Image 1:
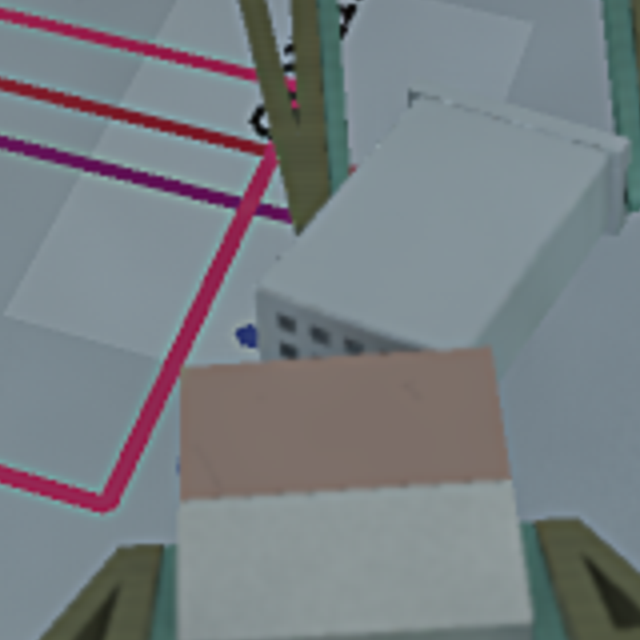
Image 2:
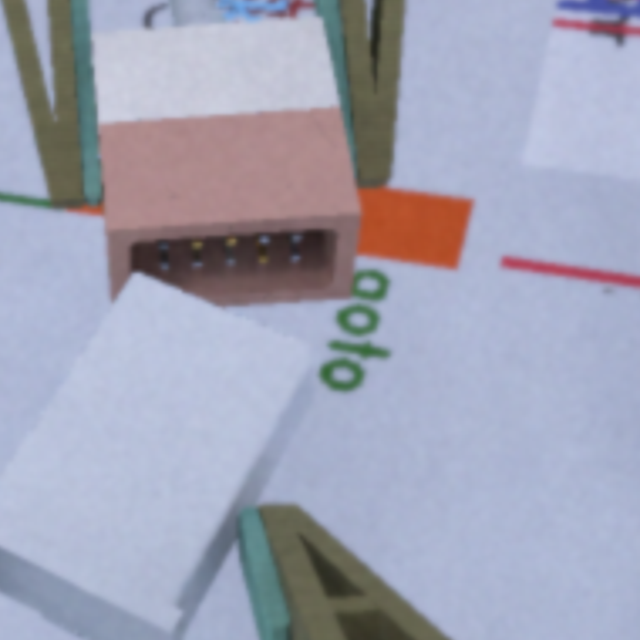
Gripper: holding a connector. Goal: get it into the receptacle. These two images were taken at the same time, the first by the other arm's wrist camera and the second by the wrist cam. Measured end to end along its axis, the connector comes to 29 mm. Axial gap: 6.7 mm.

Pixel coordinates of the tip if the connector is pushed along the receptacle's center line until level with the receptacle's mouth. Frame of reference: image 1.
[360, 427]

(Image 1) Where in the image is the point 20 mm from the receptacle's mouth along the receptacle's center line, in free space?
[327, 236]

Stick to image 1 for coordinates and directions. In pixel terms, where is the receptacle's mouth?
[339, 418]

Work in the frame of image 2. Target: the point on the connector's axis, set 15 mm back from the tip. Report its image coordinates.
[144, 466]

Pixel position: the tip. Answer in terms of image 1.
[355, 363]

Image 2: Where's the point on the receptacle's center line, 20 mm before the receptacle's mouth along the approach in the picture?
[259, 457]

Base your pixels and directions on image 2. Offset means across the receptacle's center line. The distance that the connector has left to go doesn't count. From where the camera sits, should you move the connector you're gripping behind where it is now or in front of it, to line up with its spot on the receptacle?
In front

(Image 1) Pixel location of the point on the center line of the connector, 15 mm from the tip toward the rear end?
[445, 246]

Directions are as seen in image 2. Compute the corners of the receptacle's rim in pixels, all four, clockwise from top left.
[128, 241], [338, 227], [332, 288], [131, 301]

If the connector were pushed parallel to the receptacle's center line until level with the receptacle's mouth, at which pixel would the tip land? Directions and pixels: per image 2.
[216, 274]

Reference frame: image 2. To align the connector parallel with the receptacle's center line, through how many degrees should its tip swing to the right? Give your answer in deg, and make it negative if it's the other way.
-32

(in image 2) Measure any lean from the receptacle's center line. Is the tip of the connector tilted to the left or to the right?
The tip is tilted to the right.

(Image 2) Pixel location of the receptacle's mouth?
[232, 265]

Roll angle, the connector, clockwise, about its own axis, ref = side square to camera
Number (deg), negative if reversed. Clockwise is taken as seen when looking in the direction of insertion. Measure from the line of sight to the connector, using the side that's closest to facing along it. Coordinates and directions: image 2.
-16

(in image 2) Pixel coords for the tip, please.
[224, 334]
